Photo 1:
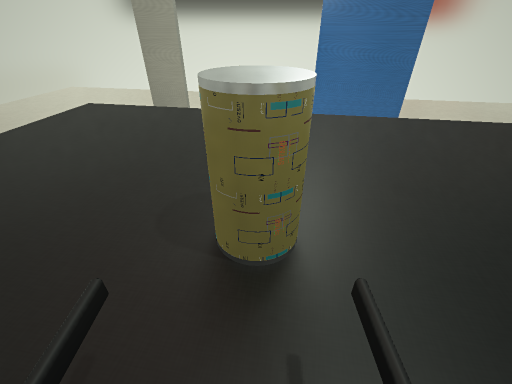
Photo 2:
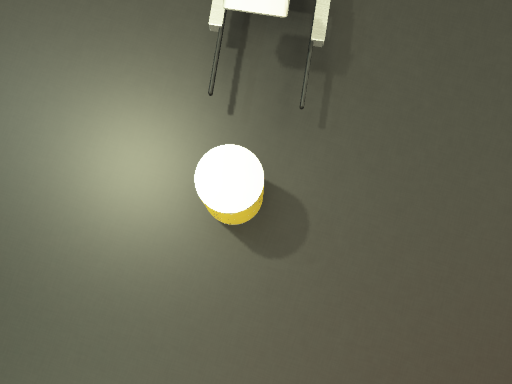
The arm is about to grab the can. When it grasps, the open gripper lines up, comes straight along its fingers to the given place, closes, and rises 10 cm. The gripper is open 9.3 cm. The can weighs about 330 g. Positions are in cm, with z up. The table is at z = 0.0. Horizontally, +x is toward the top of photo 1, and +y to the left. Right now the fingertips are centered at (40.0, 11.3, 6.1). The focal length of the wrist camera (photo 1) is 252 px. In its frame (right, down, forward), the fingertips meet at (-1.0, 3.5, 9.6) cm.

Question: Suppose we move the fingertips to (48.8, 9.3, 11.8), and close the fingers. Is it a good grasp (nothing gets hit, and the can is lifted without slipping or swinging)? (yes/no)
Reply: yes

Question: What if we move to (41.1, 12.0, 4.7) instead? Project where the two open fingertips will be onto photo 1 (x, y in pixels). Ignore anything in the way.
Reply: (112, 284) and (320, 284)

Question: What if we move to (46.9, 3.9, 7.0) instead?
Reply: (285, 175) and (442, 175)

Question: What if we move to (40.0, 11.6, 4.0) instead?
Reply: (114, 316) and (332, 316)
